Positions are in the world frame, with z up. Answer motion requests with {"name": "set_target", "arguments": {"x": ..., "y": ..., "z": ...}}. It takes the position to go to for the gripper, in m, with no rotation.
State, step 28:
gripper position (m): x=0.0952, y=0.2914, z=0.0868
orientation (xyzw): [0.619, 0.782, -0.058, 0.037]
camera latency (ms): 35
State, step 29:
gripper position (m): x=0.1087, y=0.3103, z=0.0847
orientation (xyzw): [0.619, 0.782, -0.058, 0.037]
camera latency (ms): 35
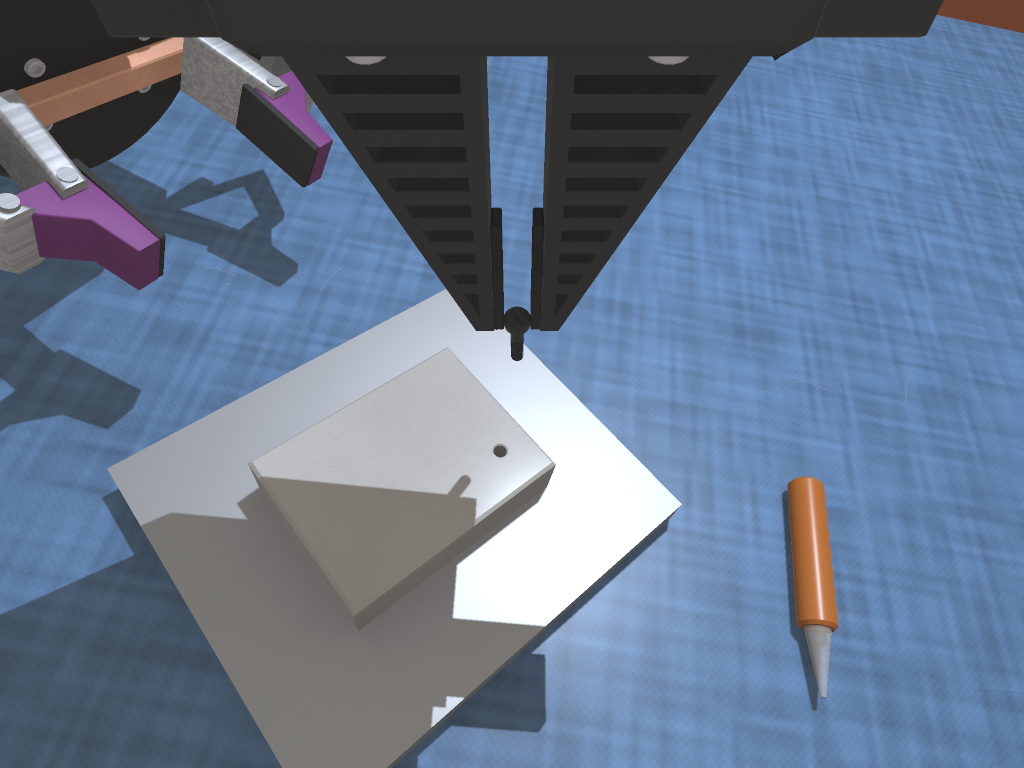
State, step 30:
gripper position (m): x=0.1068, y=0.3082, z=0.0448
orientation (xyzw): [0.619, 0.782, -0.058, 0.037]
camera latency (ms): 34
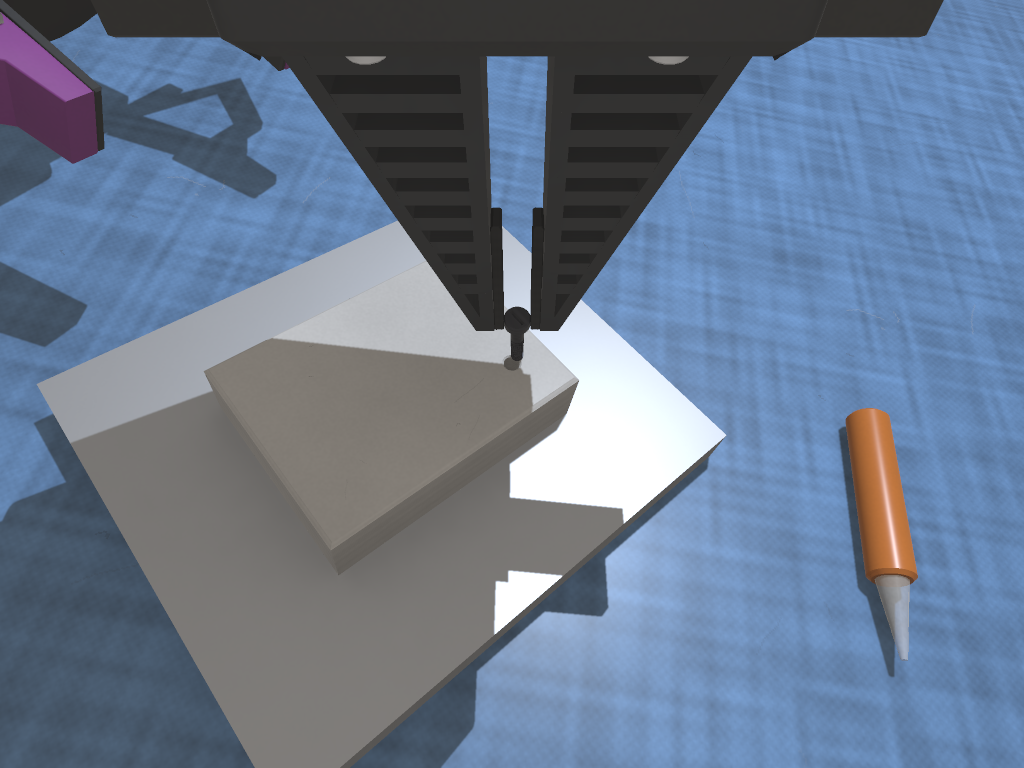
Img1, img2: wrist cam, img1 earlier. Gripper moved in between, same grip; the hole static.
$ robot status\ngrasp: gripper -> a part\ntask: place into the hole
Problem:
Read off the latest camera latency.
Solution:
34 ms

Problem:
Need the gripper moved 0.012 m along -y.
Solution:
{"name": "set_target", "arguments": {"x": 0.1068, "y": 0.2962, "z": 0.0448}}

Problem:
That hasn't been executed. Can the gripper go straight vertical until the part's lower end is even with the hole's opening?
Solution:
{"name": "set_target", "arguments": {"x": 0.1068, "y": 0.3082, "z": 0.0443}}
